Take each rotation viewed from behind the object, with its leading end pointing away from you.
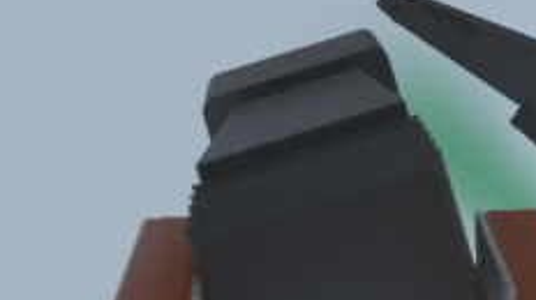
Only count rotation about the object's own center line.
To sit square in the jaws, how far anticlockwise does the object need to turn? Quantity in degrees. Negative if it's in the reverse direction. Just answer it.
-15.6
